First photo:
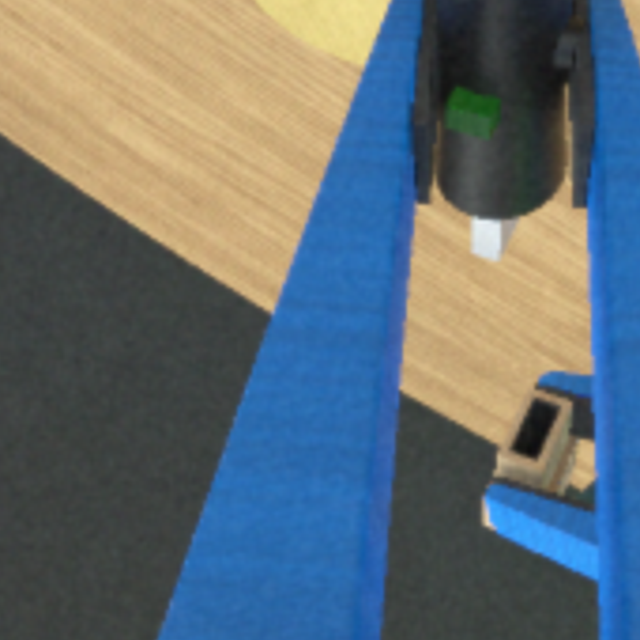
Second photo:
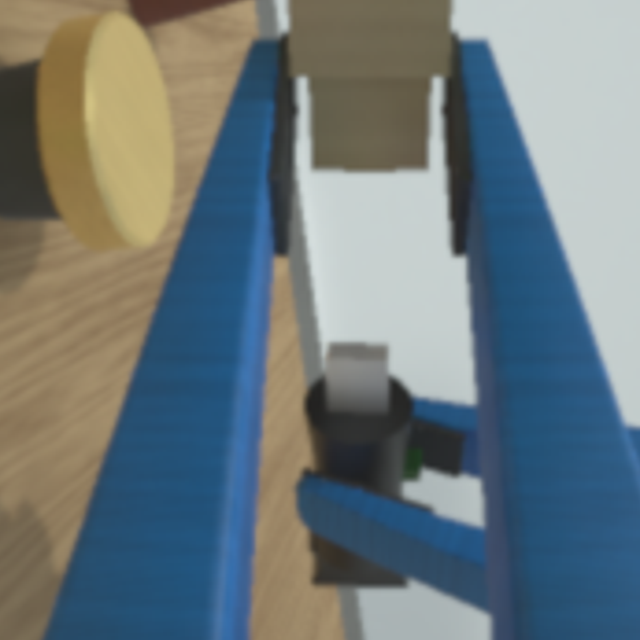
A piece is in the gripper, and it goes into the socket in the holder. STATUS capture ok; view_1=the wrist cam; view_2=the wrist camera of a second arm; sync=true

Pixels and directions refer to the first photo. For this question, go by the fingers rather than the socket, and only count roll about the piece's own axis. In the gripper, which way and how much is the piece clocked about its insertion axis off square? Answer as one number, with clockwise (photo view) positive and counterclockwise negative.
19.2°
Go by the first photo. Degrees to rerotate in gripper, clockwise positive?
-19.2°
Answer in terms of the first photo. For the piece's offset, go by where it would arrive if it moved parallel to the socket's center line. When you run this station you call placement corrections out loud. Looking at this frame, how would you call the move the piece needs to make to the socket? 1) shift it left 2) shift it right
2
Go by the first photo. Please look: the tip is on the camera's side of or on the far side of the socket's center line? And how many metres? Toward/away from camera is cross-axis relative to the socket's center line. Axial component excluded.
Far side, 0.0039 m
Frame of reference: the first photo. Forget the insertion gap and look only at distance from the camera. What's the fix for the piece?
Move it toward the camera.
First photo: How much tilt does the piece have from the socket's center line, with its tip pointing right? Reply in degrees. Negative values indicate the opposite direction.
0.0
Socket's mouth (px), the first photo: (535, 428)
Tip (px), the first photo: (499, 231)
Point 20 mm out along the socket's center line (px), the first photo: (542, 356)
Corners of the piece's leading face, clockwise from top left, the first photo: (499, 202), (523, 209), (499, 261), (473, 254)
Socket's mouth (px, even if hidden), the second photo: (369, 151)
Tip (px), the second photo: (357, 351)
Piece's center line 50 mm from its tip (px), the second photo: (360, 536)
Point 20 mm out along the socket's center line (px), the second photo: (369, 281)
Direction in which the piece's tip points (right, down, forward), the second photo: [0.00, -0.83, -0.56]
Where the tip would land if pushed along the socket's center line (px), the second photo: (355, 112)
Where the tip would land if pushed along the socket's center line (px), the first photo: (495, 403)
